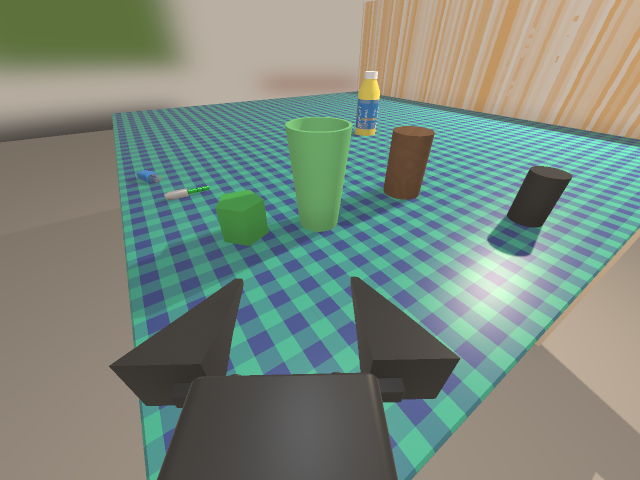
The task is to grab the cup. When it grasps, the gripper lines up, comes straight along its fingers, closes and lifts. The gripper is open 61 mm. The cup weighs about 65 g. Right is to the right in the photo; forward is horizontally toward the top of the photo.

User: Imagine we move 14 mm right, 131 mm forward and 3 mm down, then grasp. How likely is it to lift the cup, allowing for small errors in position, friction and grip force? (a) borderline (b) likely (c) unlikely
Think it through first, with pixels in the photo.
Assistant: Open fingertips: (289, 186) and (351, 185)
Their height above the table: 65 mm
Way in: clear.
Between the pads: nothing. They close 9 mm short of it.
Answer: c

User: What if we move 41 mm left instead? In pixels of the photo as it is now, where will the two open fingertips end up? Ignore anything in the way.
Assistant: (171, 280) and (279, 279)

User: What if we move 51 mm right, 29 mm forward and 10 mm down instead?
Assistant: (330, 260) and (419, 258)

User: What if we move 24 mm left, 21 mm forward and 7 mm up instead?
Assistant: (210, 247) and (310, 246)

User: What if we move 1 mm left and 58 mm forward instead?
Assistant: (260, 224) and (341, 223)
